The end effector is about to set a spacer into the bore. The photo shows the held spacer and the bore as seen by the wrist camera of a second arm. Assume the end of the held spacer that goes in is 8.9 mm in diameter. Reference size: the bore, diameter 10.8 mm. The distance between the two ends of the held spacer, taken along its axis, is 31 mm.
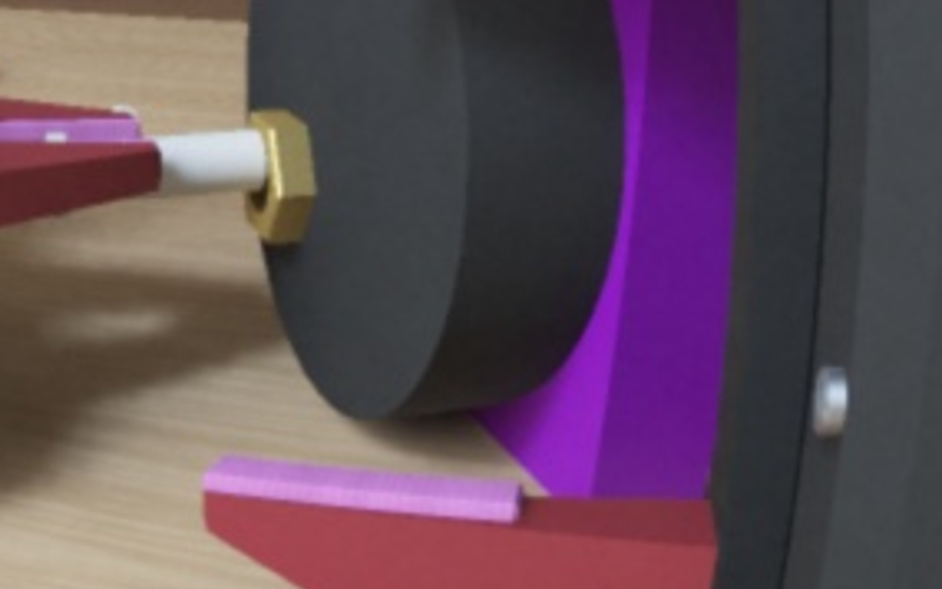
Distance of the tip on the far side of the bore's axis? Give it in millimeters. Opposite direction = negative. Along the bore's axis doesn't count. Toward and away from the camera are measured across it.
-0.6
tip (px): (256, 159)
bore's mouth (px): (257, 177)
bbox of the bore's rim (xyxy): [247, 141, 268, 213]
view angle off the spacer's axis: 72 deg
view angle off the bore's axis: 73 deg
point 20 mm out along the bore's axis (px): (126, 184)
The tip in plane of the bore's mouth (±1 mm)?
yes
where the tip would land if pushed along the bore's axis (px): (258, 159)
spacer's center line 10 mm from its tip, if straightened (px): (190, 163)
